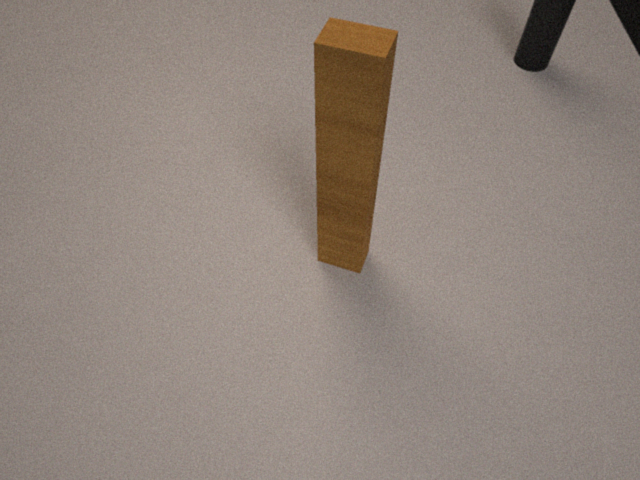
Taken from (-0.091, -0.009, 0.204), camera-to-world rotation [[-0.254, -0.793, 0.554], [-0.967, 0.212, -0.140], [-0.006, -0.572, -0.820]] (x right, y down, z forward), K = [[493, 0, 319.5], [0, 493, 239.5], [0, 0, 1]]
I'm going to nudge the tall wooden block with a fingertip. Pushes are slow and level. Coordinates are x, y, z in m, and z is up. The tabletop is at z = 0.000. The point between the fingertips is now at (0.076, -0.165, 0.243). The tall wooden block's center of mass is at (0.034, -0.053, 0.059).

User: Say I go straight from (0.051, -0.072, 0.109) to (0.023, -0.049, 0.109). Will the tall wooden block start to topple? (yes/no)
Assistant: yes
